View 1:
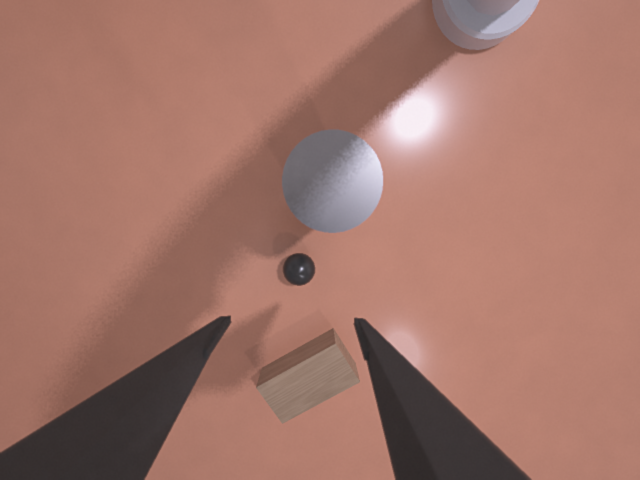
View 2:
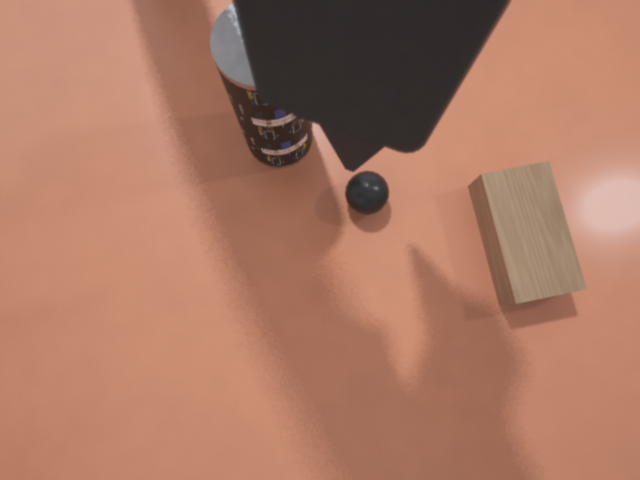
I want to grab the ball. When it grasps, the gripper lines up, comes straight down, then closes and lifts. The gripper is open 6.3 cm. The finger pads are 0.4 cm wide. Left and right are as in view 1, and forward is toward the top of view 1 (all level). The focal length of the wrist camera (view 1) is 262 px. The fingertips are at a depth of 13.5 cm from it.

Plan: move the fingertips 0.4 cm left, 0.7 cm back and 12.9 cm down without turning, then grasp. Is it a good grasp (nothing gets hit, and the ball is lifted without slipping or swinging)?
Yes.

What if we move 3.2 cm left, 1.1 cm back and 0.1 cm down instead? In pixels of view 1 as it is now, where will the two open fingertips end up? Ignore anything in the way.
(170, 338) and (291, 340)

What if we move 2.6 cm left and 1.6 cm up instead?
(161, 336) and (301, 338)

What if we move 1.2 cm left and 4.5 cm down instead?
(234, 288) and (327, 290)

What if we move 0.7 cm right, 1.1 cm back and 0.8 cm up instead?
(241, 347) and (369, 349)

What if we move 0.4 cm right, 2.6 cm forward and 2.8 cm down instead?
(250, 256) and (355, 258)

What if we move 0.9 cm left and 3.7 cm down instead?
(235, 292) and (332, 294)

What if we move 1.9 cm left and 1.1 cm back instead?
(196, 339) and (317, 341)

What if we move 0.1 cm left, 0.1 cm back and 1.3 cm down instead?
(237, 309) and (349, 311)
